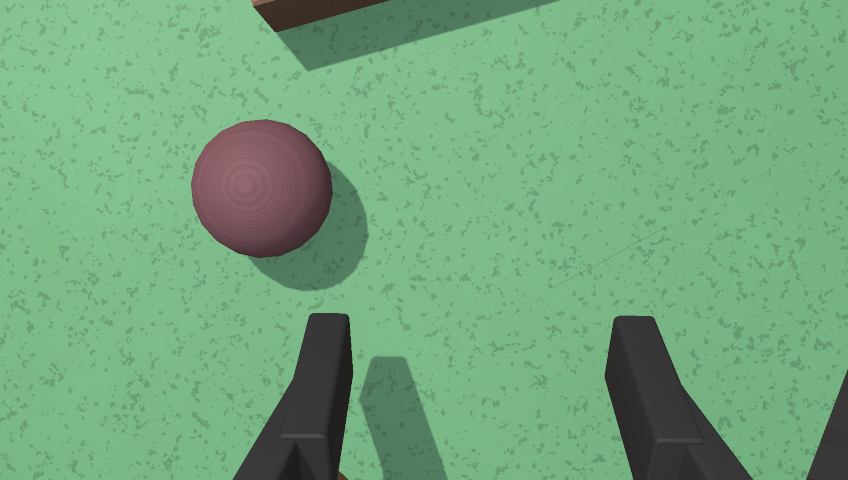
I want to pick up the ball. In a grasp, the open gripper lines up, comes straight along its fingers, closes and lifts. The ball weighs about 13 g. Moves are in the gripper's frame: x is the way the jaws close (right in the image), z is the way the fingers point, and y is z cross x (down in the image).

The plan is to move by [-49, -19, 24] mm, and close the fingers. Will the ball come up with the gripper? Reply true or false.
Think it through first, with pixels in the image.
Open fingertips: [165, 224] and [404, 225]
Their height above the table: 15 mm
Way in: clear.
The fingers overlap it by 14 mm from their tips.
Width at the pads: 33 mm
Once gripped, the pads press on it about 15° from head-on.
Weight: about 13 g
Center of mass: [263, 188]
The pads can hold that.
Answer: true

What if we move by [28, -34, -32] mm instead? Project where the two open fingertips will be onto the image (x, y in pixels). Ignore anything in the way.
[482, 312] and [834, 315]

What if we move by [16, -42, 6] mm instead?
[417, 178] and [703, 179]
